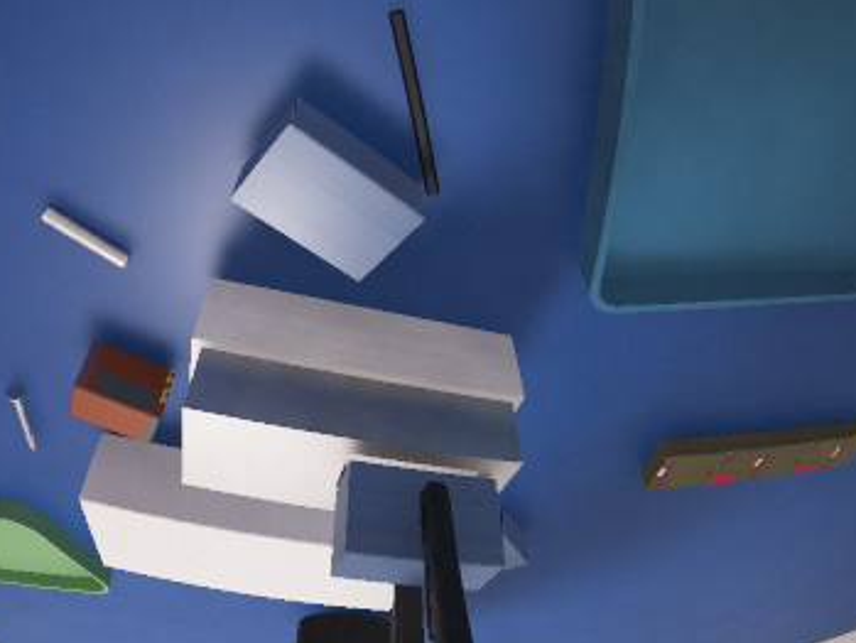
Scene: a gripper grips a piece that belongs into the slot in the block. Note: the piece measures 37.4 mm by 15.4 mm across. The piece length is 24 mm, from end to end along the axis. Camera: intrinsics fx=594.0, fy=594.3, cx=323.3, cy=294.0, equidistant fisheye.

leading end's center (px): [415, 485]
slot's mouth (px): [413, 481]
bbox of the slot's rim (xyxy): [335, 453, 492, 503]
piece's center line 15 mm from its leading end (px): [416, 538]
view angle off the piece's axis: 59.0°
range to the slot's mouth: 15.9 cm
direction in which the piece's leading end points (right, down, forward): [0.07, -0.65, 0.76]
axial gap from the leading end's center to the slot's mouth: 4.9 mm
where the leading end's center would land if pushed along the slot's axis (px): [415, 469]
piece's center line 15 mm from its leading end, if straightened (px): [416, 538]
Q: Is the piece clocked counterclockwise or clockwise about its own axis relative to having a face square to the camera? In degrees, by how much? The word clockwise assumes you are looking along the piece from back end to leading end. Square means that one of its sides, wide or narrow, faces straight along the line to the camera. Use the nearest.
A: 18.9° clockwise
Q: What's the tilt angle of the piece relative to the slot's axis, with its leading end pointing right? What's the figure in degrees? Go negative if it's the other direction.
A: -0.1
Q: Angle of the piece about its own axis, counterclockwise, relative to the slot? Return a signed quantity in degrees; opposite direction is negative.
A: 0.0
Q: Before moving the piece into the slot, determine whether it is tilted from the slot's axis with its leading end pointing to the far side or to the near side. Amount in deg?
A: 0.0°
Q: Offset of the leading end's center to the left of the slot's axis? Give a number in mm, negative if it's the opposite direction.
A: -0.5
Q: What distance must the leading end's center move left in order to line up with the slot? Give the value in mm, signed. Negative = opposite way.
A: 0.5
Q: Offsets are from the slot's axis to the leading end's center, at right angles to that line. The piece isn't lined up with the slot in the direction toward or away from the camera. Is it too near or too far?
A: Too near
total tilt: 0.1°
